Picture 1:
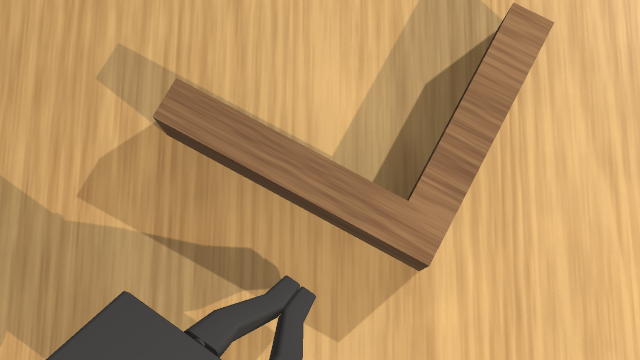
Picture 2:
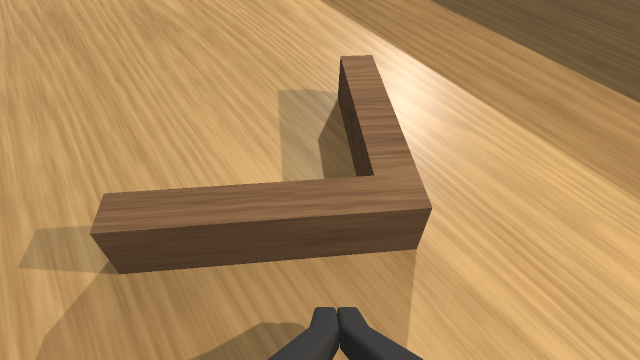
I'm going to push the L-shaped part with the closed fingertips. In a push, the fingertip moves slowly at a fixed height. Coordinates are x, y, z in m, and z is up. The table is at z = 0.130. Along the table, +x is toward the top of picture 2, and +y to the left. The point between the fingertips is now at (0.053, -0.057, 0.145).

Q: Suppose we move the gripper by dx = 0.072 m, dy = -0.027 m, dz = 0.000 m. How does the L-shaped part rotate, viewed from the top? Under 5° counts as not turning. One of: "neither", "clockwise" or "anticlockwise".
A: anticlockwise
